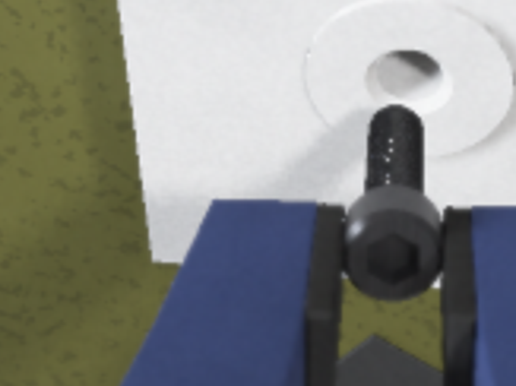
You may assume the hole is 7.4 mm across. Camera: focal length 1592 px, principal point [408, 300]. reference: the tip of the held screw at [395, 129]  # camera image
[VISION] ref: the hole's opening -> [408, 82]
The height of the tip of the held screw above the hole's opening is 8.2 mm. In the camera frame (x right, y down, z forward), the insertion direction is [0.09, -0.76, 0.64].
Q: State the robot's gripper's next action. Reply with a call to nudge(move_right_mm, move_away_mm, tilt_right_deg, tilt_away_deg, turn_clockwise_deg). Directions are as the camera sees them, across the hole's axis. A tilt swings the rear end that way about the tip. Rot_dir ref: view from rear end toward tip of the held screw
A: nudge(0.7, 0.7, -2, 22, 0)

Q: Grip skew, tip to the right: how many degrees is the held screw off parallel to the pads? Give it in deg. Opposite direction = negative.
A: 0

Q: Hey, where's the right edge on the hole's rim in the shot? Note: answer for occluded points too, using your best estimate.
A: [442, 87]

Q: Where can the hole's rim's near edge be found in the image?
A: [412, 57]

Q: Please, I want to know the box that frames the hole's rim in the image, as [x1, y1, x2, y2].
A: [375, 57, 442, 107]

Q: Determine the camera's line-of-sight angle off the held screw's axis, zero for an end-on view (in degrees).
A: 22

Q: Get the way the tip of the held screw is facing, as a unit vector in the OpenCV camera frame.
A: [0.00, -0.47, 0.88]

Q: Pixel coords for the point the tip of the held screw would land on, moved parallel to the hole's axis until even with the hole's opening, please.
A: [403, 77]

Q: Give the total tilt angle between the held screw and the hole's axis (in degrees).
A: 22
